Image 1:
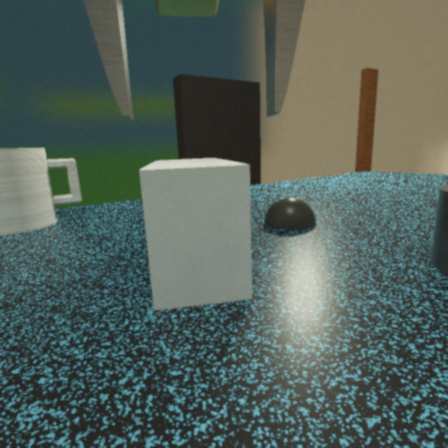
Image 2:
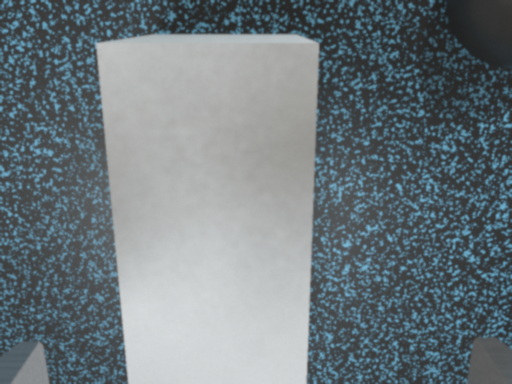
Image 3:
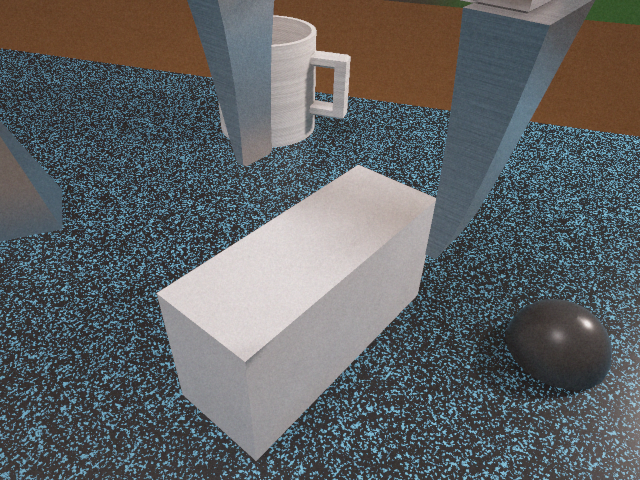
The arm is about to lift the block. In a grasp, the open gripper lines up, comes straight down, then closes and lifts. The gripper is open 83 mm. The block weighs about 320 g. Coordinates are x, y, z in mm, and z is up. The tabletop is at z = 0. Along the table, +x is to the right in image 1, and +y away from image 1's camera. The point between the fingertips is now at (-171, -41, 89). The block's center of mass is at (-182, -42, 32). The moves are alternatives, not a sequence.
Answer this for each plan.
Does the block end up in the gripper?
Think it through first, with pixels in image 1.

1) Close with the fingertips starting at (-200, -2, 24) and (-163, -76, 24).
Open fingertips: (175, 212) and (221, 237)
Their height above the table: 24 mm
Way in: a finger hits the block at (162, 162).
Answer: No

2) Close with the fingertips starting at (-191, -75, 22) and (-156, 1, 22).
Open fingertips: (170, 243) and (230, 212)
Their height above the table: 22 mm
Way in: a finger hits the block at (174, 166).
Answer: No
